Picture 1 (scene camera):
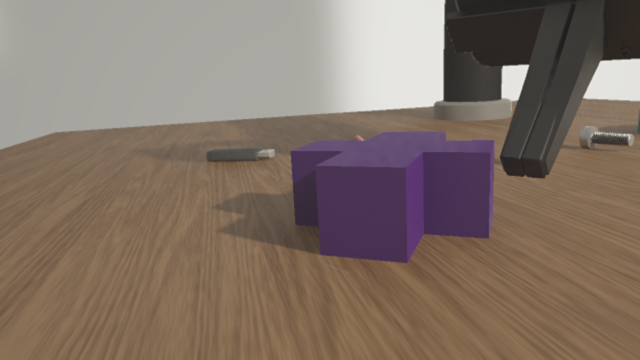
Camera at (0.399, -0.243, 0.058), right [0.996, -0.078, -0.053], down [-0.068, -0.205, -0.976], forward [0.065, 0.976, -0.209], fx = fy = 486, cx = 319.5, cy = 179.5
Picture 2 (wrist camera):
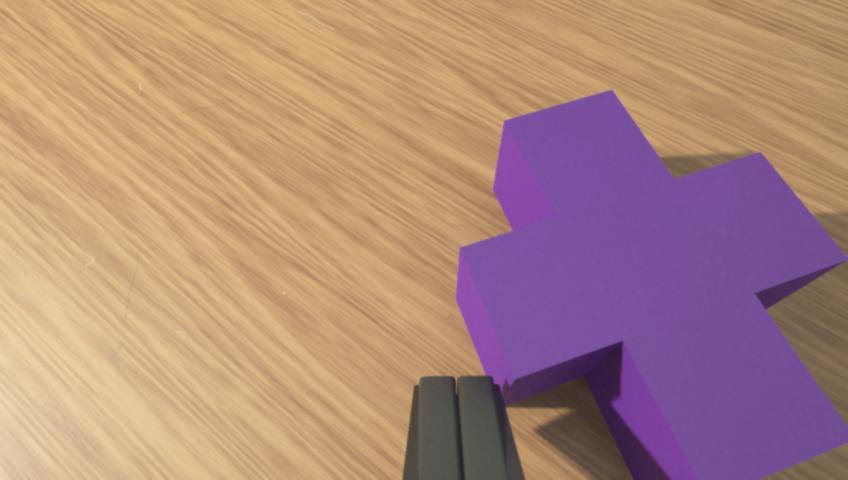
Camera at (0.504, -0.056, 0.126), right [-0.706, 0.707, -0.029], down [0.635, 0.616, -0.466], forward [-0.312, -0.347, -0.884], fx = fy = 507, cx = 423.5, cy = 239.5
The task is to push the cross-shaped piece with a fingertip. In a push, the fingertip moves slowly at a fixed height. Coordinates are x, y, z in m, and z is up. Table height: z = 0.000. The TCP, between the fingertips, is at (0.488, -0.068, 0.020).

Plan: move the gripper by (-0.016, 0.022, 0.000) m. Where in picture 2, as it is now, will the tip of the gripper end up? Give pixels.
(591, 414)

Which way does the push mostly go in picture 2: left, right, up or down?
right

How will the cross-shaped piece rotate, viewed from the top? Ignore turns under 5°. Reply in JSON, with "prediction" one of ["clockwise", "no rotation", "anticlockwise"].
{"prediction": "anticlockwise"}
